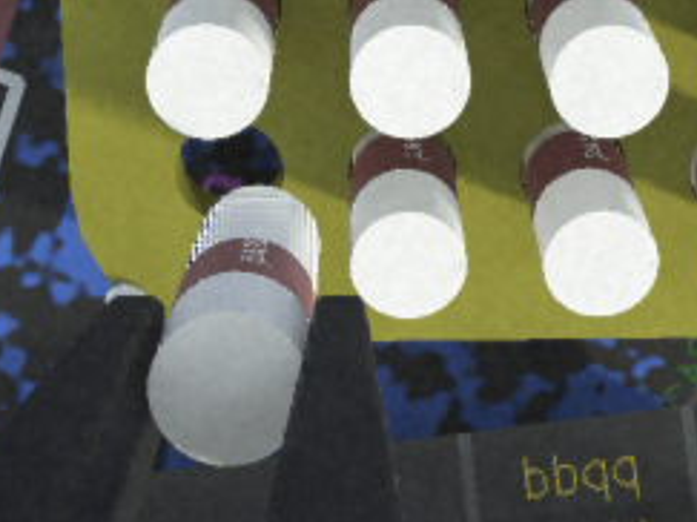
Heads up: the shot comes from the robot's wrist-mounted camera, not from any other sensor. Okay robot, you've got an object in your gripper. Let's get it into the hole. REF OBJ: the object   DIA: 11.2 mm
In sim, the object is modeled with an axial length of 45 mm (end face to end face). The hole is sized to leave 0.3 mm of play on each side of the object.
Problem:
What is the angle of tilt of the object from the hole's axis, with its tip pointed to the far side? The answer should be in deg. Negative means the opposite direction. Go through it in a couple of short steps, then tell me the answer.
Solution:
If it were straight, the object would be seen about 24° from end-on
It's seen about 14° from end-on
Its tail end leans 24 - 14 = 10° to the near side, so its tip points to the far side
Final answer: +10

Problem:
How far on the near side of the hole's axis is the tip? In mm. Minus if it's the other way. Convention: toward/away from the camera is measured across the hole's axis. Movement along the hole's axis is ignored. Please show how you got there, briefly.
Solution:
Tip at (259, 242), hole at (229, 172)
Gap along the axis ≈ 28.2 mm
Pushed straight in, it lands at (272, 135)
Its miss has a component of 42.1 px to the near side
Scale that way ≈ 8.61 px/mm
Offset = 42.1 / 8.61 = 4.9 mm
Final answer: +4.9

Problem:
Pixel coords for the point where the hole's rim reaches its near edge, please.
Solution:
(236, 121)

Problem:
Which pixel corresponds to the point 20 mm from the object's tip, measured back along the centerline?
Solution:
(248, 297)

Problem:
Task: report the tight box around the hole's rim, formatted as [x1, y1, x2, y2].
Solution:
[174, 121, 283, 221]

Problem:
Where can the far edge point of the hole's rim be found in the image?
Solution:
(222, 221)

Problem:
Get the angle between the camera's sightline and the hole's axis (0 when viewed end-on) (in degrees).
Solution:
22°

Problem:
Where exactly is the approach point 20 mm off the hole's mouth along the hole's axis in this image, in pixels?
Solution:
(216, 247)

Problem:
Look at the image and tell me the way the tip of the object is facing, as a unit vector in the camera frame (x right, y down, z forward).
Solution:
[-0.08, -0.15, 0.99]

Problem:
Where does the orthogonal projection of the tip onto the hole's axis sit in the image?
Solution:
(209, 283)
